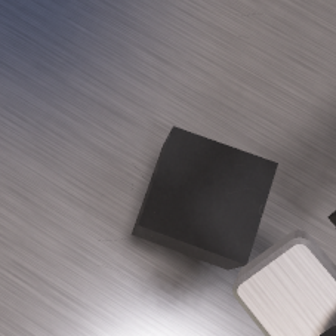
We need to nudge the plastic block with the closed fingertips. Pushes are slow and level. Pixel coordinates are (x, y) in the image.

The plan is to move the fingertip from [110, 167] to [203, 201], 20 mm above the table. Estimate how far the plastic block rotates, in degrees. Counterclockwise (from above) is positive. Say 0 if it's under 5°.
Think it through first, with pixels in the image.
In the image, it goes mostly right.
The center of mass is at [201, 200].
The push's line passes through the center of mass.
Pushing right, through the center of mass, slides it with almost no turn.
Answer: 0
